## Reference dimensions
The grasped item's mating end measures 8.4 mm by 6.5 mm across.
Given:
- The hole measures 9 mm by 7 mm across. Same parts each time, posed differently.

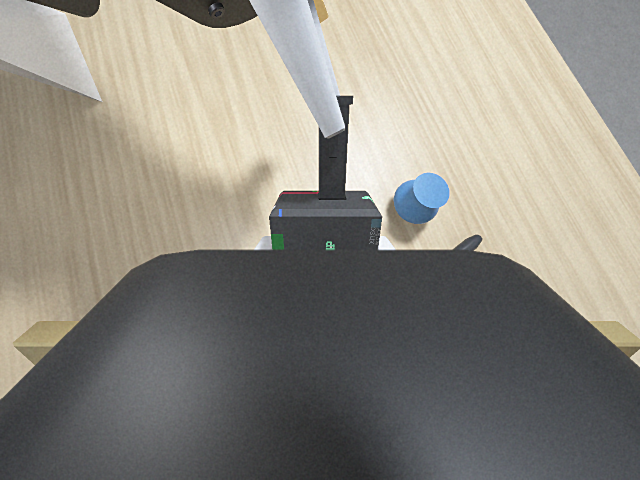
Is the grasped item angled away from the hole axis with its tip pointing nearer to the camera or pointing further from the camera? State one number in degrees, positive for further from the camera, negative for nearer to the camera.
0
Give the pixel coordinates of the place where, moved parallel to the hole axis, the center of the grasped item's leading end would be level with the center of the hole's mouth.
(331, 196)
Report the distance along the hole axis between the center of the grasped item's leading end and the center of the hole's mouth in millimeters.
0.2 mm

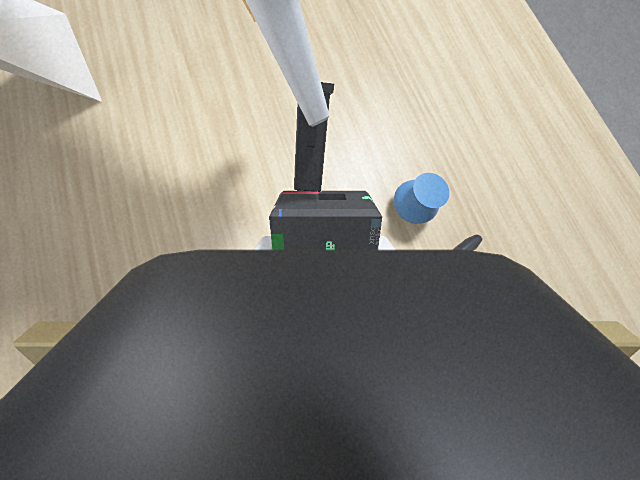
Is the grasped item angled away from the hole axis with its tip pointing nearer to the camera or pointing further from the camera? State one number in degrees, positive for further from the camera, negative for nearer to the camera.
-2
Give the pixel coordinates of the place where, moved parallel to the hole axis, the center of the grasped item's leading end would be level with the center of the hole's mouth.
(307, 198)
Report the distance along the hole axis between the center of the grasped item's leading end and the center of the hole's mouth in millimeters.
3.3 mm

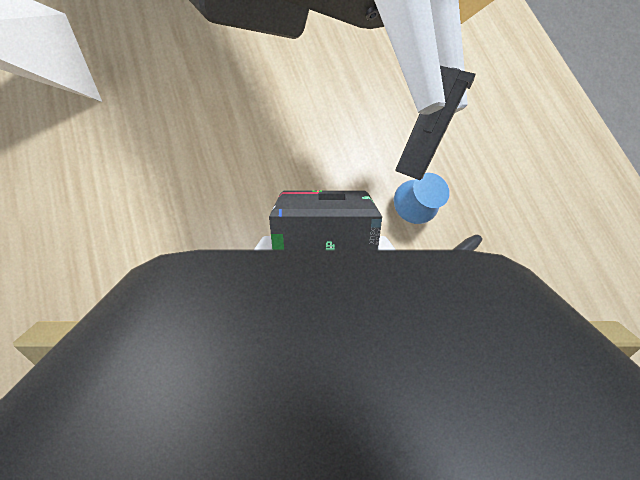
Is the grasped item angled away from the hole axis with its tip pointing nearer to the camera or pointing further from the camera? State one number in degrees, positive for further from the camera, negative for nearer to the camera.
-4
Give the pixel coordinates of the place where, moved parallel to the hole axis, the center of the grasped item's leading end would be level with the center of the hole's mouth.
(405, 195)
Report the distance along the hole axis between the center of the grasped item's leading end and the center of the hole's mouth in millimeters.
6.8 mm

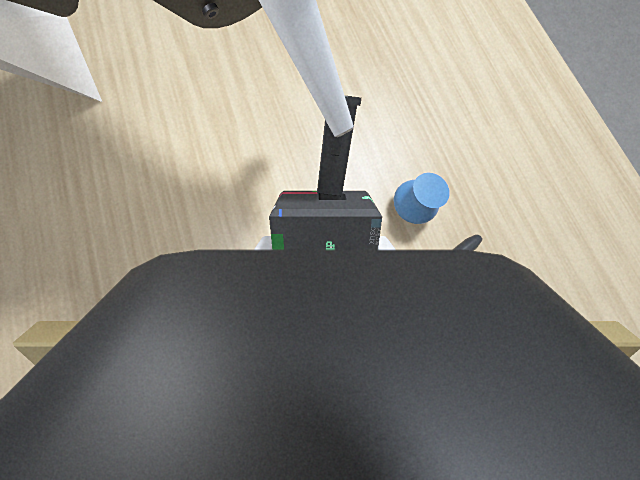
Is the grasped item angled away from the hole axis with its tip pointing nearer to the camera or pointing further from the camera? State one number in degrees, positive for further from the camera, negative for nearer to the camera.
2
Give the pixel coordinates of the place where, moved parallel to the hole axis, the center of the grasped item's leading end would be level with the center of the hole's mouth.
(329, 194)
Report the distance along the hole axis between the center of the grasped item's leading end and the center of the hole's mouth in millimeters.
0.7 mm

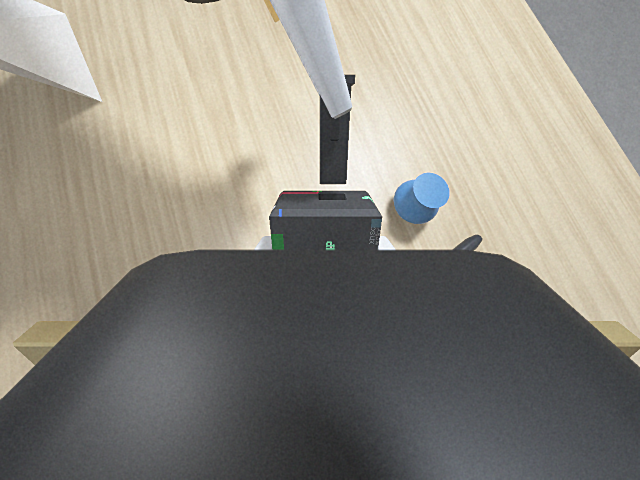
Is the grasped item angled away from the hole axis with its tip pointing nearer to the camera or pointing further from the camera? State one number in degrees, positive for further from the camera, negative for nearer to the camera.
0
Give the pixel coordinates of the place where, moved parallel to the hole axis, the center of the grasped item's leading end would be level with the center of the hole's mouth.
(332, 196)
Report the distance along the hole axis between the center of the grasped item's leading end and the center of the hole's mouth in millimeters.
4.8 mm

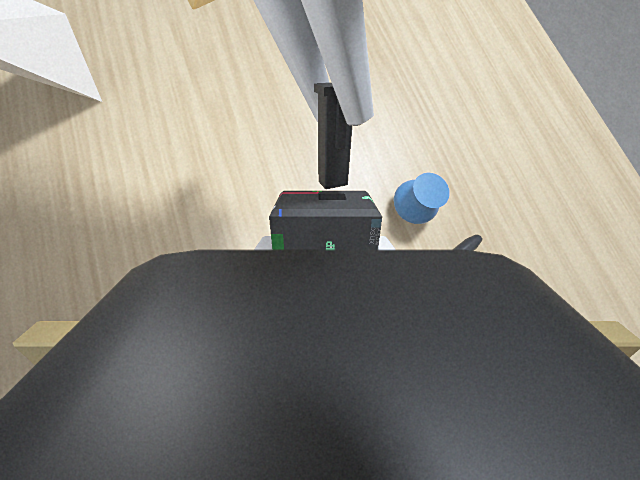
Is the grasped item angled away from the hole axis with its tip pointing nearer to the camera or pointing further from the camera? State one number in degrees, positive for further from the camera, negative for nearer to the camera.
12
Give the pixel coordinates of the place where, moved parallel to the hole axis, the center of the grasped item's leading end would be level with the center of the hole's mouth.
(332, 193)
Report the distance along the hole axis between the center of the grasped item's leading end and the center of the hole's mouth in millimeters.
3.4 mm
